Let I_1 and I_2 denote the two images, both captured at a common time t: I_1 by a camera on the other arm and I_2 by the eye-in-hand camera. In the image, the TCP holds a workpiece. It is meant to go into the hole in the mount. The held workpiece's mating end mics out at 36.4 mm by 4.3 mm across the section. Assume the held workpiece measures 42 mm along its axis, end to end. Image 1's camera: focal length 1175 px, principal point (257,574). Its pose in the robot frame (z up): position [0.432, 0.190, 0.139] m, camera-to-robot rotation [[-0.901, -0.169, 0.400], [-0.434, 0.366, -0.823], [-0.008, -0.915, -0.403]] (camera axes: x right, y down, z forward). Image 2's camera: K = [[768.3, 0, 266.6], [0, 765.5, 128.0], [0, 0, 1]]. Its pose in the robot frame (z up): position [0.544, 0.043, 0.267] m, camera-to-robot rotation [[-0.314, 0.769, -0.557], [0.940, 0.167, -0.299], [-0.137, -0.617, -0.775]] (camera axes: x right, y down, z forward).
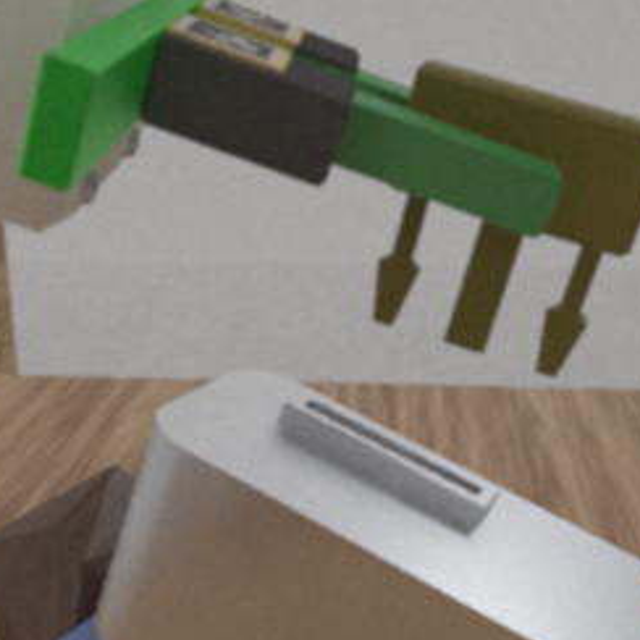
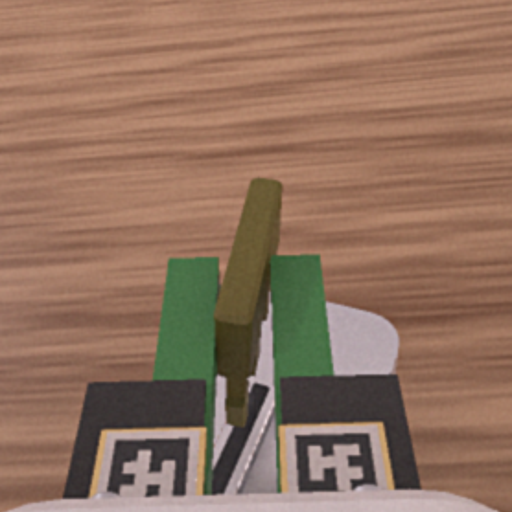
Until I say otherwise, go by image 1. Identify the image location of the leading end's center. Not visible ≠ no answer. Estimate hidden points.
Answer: (464,345)
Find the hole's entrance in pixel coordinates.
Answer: (392,446)
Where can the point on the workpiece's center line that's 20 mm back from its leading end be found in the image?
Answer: (501,233)
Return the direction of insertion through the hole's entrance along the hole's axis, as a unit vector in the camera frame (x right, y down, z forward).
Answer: [-0.31, 0.80, 0.52]
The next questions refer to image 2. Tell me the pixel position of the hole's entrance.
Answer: (236,441)
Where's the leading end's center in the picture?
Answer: (248,363)
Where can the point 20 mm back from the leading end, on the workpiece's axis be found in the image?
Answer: (250,309)
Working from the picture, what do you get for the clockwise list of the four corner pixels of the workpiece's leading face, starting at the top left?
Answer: (252,307), (269,310), (244,427), (225,424)
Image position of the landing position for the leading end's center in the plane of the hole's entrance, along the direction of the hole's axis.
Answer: (251,427)
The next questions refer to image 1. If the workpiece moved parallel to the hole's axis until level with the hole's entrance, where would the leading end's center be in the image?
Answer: (412,461)
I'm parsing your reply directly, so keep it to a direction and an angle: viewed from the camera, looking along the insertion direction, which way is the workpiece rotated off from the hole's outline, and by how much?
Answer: counterclockwise 11°
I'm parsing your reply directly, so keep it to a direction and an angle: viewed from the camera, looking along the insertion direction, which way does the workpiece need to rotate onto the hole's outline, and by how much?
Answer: clockwise 11°
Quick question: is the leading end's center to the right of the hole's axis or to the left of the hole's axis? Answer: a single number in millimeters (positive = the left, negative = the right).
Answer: -4.5
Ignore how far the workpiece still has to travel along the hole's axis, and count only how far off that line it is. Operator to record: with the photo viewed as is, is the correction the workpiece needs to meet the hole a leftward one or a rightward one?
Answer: Leftward
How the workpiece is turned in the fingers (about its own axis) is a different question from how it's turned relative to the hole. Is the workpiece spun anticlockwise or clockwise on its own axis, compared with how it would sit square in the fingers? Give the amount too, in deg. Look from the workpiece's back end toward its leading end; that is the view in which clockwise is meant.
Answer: 11 degrees clockwise
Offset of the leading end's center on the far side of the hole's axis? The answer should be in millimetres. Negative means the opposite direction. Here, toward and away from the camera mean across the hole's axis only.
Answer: -3.0
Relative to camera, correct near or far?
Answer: Far
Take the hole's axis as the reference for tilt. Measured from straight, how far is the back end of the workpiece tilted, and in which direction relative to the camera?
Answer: 3°, toward the camera
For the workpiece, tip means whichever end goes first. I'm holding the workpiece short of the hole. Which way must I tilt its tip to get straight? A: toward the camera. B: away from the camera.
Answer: A
